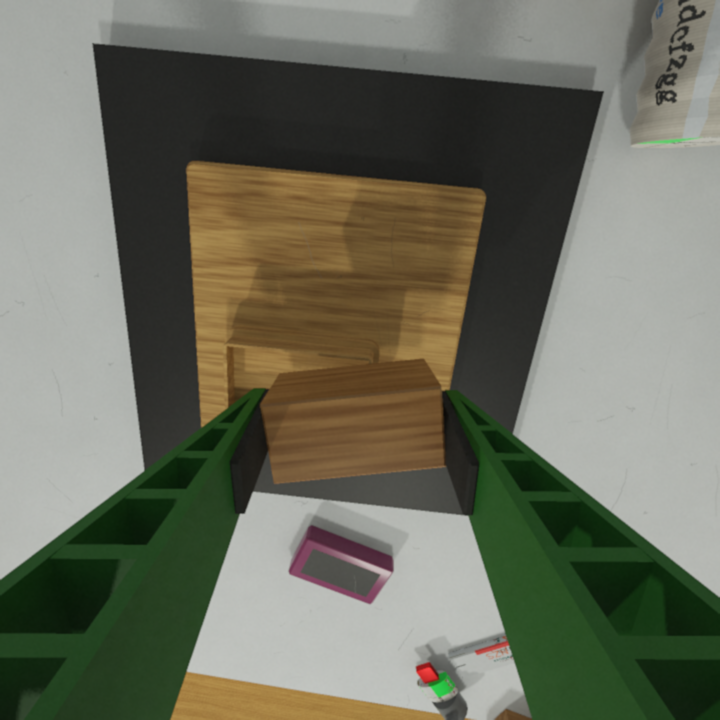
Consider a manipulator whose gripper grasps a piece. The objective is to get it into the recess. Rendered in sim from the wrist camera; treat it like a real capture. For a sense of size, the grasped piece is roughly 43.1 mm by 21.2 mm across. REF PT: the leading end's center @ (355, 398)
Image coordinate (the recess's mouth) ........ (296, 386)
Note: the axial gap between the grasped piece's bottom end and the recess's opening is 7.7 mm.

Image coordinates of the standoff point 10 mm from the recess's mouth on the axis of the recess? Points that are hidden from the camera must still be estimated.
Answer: (289, 401)

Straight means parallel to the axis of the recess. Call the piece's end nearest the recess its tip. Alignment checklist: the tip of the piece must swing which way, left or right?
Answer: right

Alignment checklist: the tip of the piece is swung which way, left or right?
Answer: left

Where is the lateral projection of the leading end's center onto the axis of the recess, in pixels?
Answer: (291, 397)

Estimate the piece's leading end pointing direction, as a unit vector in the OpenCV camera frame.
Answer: [-0.01, -0.25, 0.97]

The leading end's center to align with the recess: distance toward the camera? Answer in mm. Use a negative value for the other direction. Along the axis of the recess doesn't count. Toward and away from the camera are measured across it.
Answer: -5.9

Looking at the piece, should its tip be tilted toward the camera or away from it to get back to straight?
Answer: toward

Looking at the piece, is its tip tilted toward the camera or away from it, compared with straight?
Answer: away

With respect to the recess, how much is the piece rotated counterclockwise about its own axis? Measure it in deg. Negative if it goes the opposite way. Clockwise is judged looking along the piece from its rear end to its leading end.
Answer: 11

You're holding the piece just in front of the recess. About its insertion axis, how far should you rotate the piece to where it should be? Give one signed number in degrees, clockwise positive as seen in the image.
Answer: +11°

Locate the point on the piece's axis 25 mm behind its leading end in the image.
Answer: (355, 433)

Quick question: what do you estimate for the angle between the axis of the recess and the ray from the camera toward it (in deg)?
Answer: 28°

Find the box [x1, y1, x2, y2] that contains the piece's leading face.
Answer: [281, 359, 426, 435]

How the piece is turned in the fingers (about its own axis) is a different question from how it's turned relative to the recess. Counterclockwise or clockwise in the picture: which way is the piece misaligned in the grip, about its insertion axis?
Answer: counterclockwise

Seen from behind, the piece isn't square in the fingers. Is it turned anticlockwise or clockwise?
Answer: anticlockwise

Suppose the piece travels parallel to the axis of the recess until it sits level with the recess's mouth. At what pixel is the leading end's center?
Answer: (356, 387)

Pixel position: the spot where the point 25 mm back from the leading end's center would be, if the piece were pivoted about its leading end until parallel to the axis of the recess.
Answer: (348, 444)

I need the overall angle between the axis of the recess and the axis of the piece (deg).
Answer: 8°
